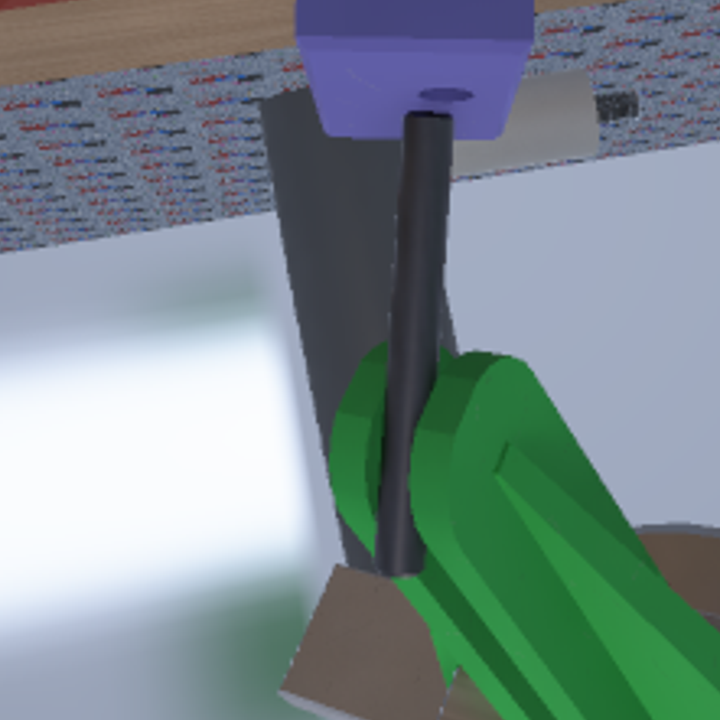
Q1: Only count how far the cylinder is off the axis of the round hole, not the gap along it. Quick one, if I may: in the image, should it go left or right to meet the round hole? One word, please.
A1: right
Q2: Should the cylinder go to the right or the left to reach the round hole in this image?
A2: The right
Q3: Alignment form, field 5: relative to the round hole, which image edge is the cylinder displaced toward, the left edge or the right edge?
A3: Left edge
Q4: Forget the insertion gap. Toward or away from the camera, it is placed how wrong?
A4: Too far away from the camera
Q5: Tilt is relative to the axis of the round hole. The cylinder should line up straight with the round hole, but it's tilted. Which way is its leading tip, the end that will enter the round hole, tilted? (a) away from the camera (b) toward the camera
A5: b
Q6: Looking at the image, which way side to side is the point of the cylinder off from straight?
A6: Right
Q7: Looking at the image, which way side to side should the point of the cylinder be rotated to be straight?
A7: Left
